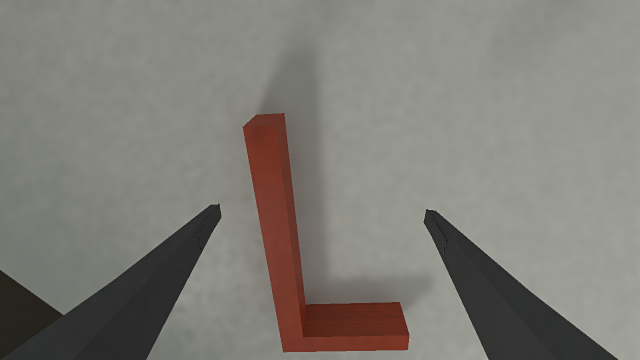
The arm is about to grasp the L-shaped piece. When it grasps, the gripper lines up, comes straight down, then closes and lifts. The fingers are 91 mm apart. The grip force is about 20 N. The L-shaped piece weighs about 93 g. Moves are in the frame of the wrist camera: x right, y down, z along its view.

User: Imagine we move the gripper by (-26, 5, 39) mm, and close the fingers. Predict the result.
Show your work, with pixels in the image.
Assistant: Open fingertips: (201, 211) and (355, 215)
Their height above the table: 16 mm
Way in: clear.
The fingers overlap it by 11 mm from their tips.
Width at the pads: 15 mm
Once gripped, the pads press on it head-on.
Weight: about 93 g
Center of mass: (307, 274), 52 mm horizontally from the middle of where it's gripped
The pads can hold that.
Answer: It's held firmly, and lifts cleanly.
